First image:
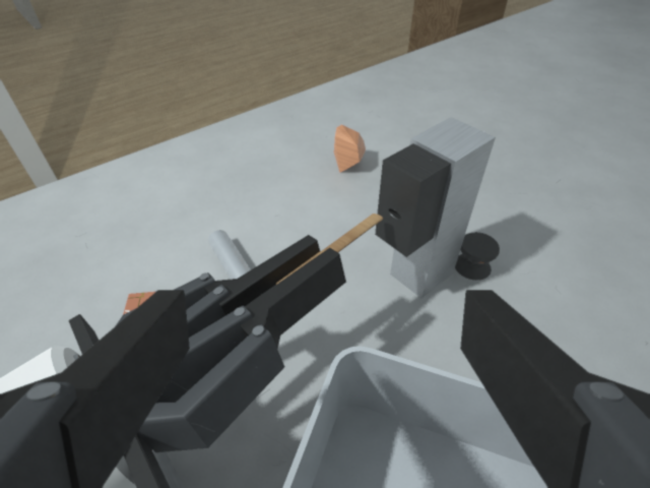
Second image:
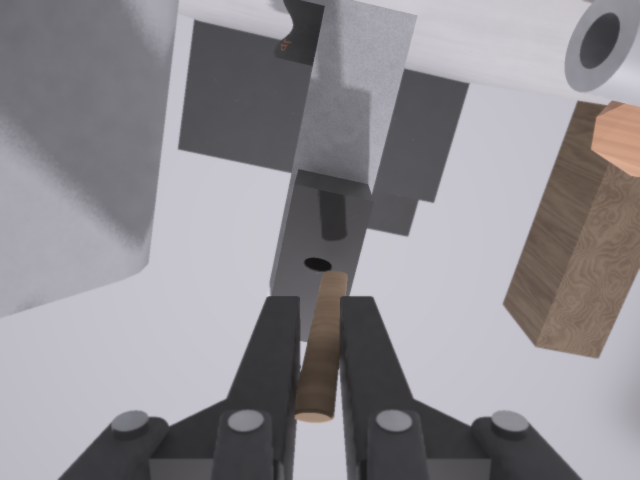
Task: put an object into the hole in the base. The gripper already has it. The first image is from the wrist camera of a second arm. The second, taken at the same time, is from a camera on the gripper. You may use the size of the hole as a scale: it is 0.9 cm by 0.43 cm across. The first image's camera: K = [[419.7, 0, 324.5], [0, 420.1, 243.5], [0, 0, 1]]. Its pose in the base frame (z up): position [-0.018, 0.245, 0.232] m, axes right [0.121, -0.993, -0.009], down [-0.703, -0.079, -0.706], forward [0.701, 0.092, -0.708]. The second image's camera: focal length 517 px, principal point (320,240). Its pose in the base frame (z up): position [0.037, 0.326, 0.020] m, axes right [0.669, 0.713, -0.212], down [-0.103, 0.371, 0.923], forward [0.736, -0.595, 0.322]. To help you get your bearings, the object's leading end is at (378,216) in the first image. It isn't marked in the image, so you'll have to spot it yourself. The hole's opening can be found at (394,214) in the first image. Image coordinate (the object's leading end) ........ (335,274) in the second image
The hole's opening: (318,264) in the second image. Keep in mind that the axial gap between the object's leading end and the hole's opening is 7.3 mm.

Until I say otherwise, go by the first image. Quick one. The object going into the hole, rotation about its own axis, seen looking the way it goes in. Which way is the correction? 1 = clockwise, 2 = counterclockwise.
1

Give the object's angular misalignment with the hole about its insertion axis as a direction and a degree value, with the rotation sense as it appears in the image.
anticlockwise 12 deg

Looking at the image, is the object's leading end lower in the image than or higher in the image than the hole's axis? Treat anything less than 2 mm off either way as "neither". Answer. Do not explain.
higher

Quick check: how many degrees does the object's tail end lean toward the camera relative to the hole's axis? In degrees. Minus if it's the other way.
2

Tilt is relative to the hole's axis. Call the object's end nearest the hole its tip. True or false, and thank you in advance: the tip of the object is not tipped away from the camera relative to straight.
False

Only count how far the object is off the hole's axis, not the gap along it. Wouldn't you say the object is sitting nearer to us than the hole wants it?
No

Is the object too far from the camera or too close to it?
Too far from the camera, by 3.8 mm.

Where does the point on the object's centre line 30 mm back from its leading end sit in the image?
(340,244)

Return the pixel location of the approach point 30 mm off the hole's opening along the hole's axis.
(354,239)

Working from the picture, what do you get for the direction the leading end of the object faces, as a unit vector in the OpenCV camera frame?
[0.71, -0.51, 0.49]

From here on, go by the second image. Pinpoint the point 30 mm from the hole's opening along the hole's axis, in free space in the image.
(316,306)

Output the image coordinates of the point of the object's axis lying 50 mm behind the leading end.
(321,359)

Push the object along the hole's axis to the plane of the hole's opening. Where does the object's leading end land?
(334,265)

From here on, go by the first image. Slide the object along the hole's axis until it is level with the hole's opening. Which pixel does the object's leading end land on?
(387,210)
